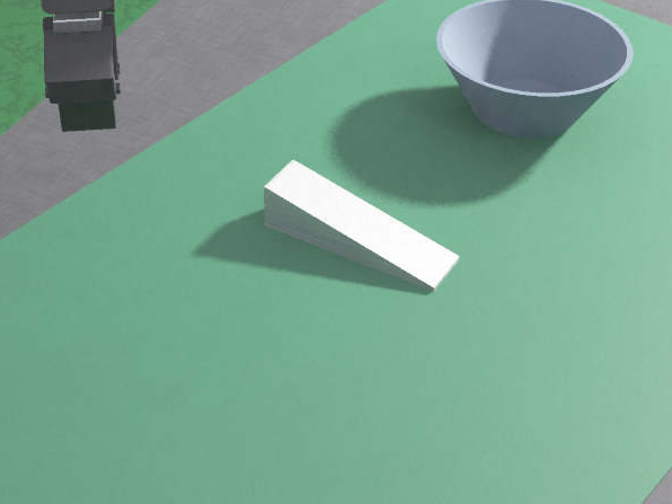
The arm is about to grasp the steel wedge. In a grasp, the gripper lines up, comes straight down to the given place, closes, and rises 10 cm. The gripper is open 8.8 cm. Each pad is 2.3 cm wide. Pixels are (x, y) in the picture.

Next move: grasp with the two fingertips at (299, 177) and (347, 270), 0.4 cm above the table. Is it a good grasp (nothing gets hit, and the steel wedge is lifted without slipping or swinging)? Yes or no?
Yes
